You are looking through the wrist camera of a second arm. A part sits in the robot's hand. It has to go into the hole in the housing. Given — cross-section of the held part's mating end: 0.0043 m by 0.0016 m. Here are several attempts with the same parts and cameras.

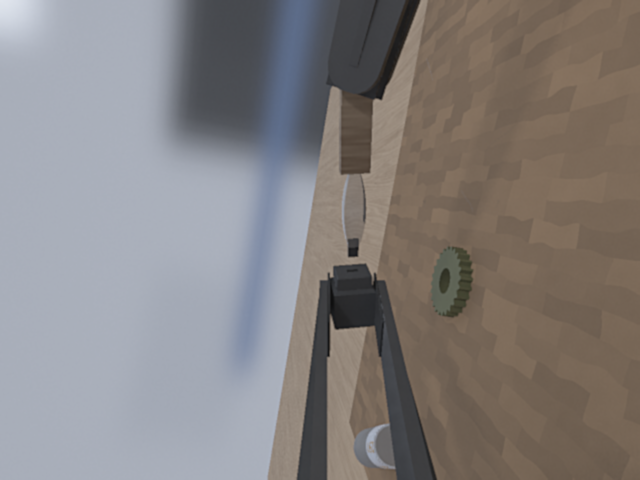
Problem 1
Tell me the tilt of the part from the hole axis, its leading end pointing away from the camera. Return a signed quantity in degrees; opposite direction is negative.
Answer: 0
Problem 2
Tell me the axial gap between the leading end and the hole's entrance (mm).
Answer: 6.5 mm

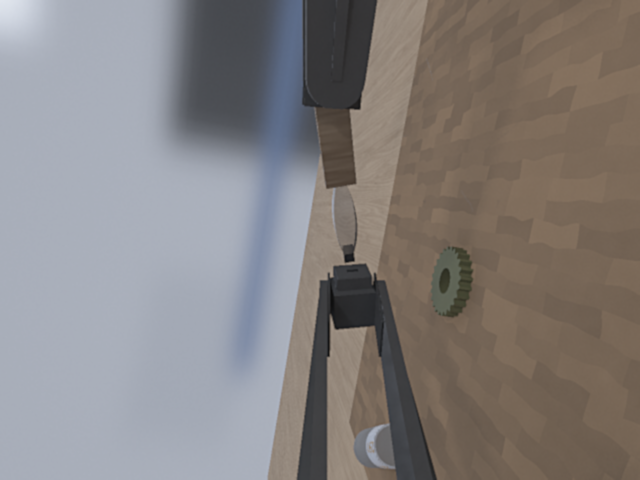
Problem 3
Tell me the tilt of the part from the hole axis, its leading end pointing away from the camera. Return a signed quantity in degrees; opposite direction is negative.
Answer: 9
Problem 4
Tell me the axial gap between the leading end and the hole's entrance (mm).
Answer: 4.4 mm

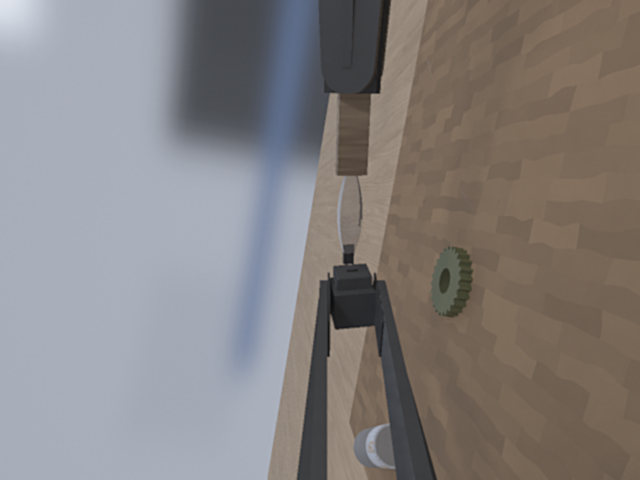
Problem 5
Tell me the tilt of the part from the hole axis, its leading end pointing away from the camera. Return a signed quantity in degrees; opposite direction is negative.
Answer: -7
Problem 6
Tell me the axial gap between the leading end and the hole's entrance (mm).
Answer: 6.4 mm

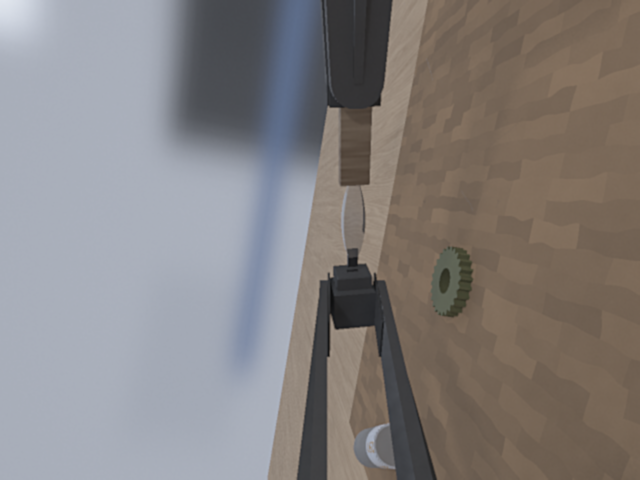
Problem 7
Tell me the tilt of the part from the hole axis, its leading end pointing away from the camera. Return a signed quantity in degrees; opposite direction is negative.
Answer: 0
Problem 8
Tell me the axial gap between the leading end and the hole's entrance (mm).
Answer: 2.1 mm

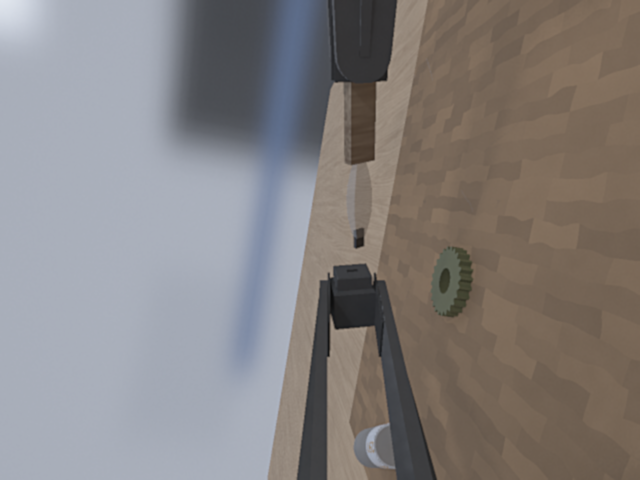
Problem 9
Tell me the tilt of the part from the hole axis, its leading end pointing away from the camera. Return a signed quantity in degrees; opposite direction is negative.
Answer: 0
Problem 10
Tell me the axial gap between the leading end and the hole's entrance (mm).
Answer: 10.1 mm

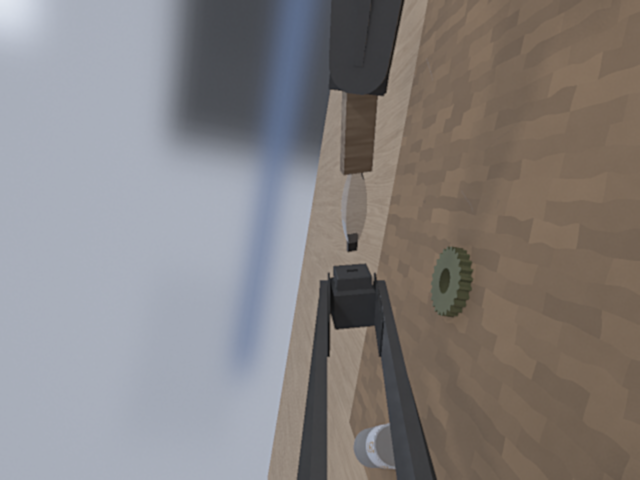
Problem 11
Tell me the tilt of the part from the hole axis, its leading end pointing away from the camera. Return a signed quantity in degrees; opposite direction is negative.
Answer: 8
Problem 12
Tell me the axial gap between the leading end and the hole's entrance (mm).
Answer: 8.4 mm

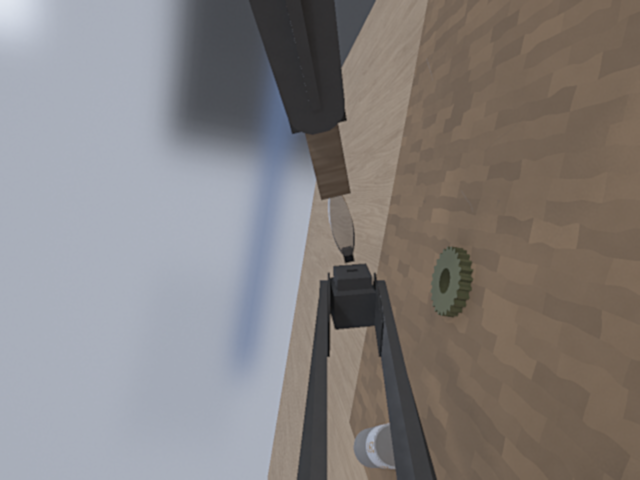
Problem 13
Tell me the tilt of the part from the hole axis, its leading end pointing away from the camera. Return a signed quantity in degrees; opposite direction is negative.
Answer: 17
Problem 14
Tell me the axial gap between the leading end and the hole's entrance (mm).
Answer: 2.6 mm

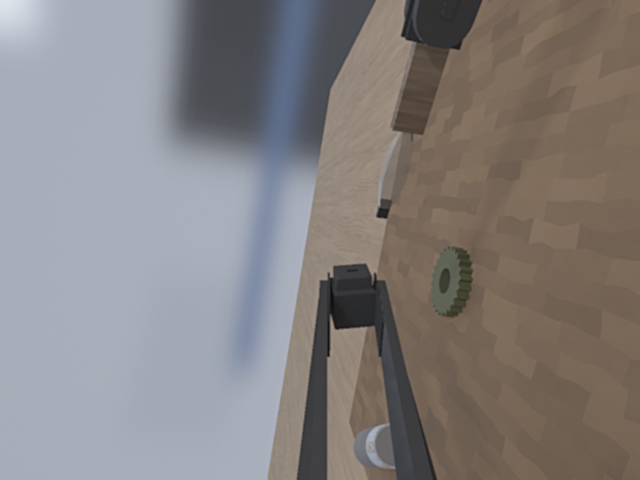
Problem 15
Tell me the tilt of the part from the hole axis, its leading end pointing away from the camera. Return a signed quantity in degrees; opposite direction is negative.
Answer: 6
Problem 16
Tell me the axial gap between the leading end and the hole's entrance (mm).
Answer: 23.2 mm
